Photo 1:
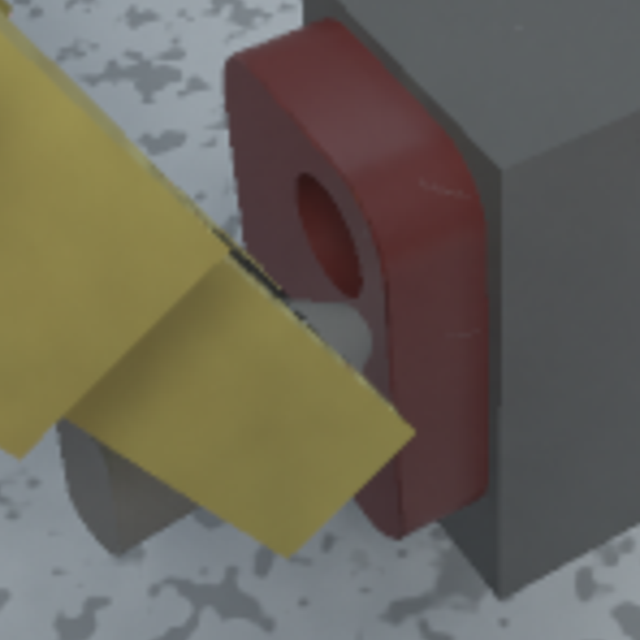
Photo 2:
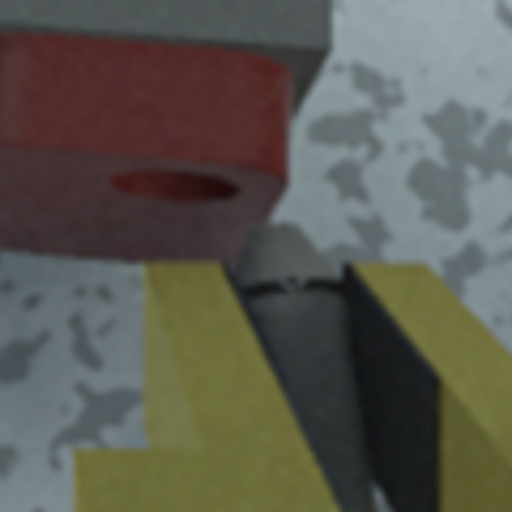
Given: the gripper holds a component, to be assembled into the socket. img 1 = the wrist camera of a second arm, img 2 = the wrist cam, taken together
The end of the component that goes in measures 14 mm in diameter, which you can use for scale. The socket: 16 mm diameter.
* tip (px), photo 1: [354, 329]
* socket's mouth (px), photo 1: [328, 236]
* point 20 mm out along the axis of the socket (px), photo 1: [174, 303]
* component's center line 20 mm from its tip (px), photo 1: [210, 411]
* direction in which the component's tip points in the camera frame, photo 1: [0.72, -0.41, 0.56]
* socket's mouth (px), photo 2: [175, 186]
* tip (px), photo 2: [273, 230]
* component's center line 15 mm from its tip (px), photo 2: [293, 358]
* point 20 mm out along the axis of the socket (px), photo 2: [167, 359]
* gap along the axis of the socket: 4 mm
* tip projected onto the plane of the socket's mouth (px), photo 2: [273, 200]
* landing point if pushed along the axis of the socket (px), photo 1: [382, 316]
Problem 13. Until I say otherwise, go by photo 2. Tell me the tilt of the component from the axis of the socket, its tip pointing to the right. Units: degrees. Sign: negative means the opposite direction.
-10
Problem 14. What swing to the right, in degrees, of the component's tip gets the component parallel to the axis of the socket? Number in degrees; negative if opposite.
10
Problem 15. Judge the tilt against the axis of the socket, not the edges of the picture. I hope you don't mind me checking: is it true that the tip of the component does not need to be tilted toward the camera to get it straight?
No
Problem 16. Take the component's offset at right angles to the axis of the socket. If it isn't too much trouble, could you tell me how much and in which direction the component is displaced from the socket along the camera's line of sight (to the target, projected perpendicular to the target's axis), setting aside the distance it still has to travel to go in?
4 mm away from the camera
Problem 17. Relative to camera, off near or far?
Far
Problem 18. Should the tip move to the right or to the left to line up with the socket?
left
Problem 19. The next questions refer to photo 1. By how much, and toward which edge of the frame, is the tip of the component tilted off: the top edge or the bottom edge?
4° toward the top edge
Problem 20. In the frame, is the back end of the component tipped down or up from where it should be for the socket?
down
